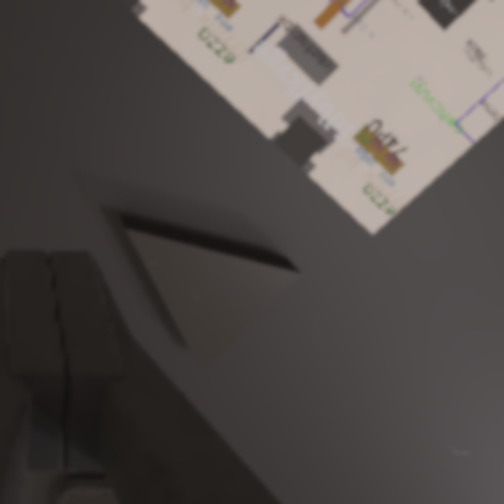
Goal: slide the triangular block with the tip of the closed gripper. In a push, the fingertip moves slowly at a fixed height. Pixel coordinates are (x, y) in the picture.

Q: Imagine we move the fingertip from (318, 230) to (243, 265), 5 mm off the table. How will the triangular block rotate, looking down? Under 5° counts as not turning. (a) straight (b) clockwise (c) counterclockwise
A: b
